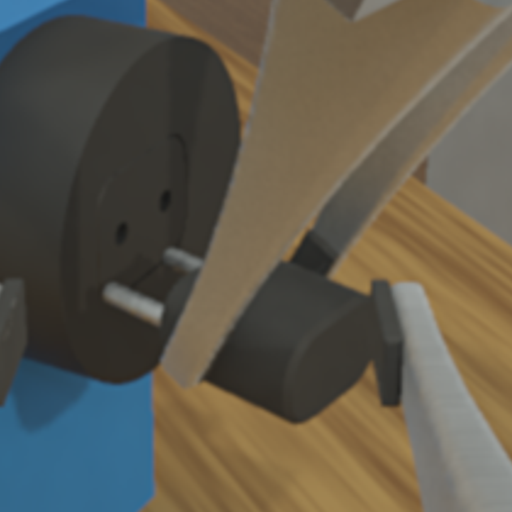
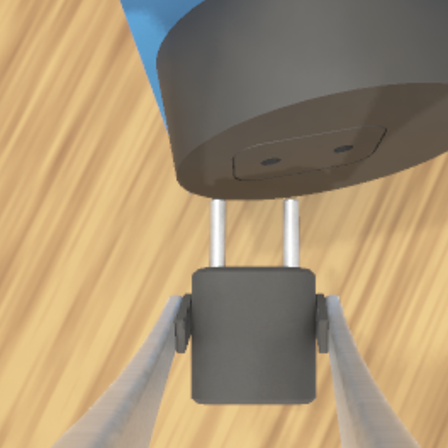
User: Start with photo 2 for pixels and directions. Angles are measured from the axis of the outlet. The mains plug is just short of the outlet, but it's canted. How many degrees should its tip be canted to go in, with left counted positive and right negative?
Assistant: +11°

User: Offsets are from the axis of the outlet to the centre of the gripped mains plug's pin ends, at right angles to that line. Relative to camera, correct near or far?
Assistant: Near

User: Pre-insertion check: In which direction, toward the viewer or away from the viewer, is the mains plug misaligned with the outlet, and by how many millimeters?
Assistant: Away from the viewer, 4 mm

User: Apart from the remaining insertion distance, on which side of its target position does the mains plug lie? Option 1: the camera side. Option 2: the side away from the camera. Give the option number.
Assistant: 2

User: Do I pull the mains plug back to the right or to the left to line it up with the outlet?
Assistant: right

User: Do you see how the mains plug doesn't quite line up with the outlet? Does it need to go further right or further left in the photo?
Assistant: It needs to go further right.
